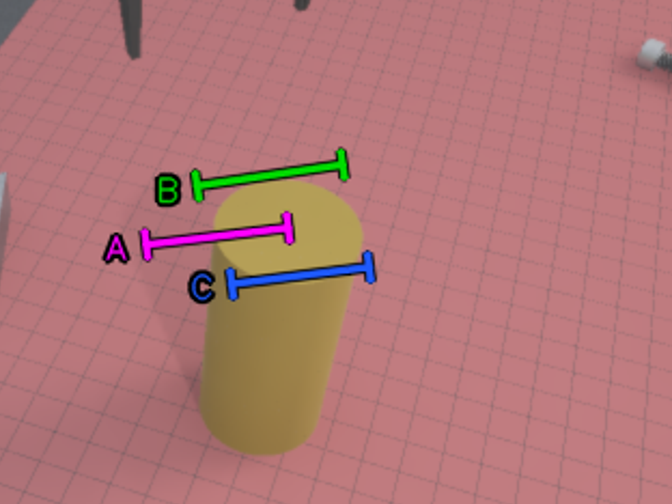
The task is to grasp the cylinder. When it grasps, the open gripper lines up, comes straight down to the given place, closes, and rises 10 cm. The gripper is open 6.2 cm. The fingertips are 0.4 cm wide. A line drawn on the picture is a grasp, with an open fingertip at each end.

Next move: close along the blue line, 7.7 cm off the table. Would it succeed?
No
